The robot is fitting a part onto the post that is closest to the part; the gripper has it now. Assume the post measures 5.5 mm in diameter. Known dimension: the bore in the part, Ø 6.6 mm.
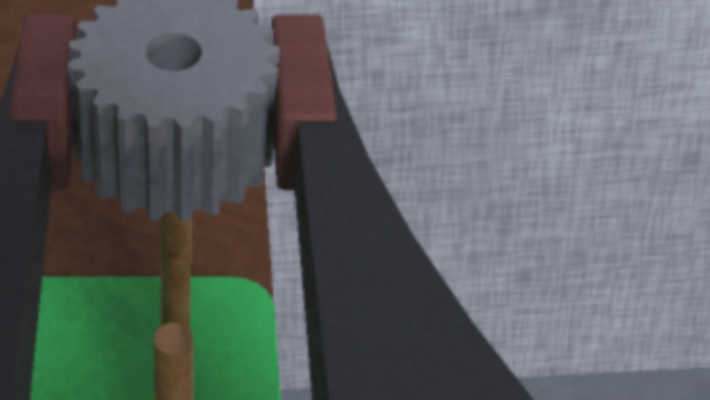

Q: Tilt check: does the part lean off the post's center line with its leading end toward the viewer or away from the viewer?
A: away

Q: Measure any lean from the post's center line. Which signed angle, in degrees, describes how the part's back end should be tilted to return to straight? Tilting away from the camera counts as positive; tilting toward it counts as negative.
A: +4°

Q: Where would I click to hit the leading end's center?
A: (174, 144)

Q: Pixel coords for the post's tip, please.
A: (173, 338)

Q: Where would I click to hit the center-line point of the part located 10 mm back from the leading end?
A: (173, 86)

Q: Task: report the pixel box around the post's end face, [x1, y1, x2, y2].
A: [153, 323, 193, 354]

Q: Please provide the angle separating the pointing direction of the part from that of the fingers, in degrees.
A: 85

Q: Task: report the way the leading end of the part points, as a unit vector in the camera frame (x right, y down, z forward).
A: [0.00, 0.78, 0.63]

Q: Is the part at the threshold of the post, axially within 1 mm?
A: no

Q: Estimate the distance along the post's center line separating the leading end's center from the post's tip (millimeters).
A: 36.2

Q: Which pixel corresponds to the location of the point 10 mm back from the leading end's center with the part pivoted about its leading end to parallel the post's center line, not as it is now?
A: (173, 82)

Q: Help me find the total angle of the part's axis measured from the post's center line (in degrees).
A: 4
